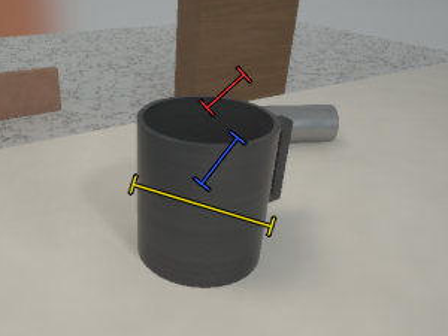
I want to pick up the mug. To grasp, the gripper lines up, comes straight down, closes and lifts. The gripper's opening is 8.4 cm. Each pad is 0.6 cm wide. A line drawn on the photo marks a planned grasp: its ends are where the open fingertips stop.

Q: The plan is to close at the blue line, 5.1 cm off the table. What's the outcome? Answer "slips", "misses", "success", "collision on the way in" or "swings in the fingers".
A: success
